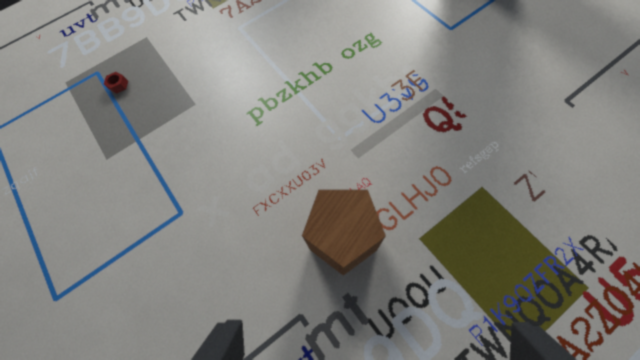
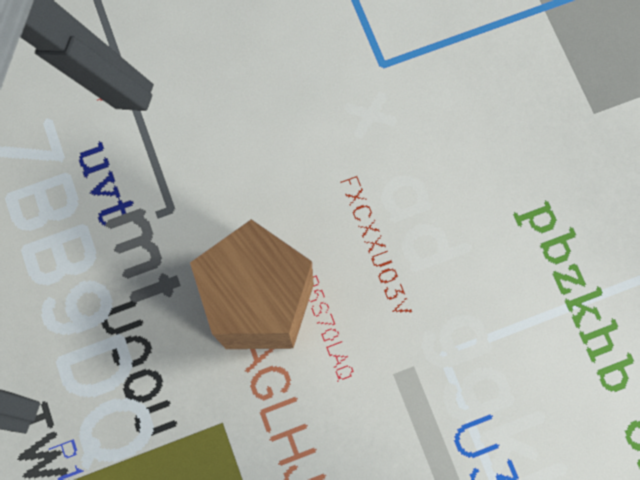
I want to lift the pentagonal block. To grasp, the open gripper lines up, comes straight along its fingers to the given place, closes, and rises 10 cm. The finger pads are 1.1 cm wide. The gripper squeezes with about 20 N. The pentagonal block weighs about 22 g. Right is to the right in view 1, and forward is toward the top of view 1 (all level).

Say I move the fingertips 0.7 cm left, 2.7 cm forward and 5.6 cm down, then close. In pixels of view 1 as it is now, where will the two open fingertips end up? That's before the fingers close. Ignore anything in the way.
[265, 272] and [429, 272]

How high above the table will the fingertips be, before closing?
0.8 cm

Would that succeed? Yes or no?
No

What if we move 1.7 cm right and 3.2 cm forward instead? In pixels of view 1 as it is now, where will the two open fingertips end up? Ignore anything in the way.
[296, 241] and [537, 239]

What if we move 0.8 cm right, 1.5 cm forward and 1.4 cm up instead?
[261, 288] and [549, 289]
